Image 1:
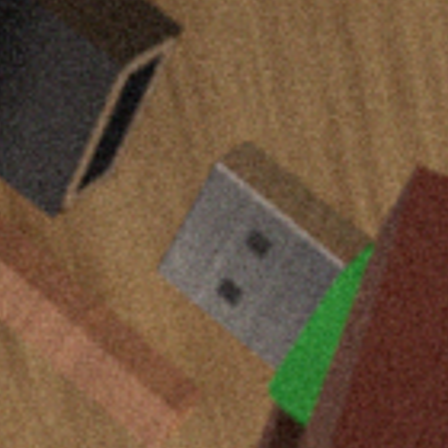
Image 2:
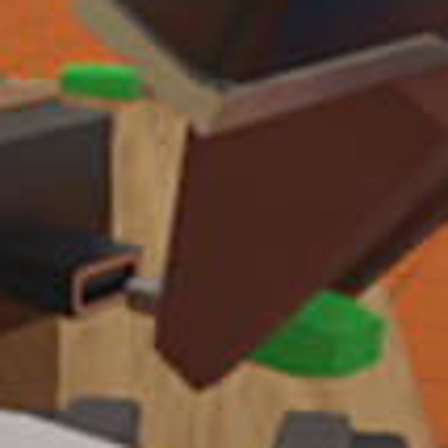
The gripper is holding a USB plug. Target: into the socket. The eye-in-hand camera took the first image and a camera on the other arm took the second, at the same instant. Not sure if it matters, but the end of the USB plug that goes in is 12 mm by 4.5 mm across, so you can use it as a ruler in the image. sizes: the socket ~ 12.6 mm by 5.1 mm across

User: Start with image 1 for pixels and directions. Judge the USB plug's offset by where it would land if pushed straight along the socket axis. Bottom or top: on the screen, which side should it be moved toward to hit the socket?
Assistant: top

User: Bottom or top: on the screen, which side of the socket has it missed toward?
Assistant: bottom

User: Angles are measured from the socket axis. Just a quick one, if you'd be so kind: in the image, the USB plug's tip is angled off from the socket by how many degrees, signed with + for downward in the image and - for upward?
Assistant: -2°

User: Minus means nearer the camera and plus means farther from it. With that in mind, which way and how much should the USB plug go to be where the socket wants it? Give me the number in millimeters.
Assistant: +1 mm
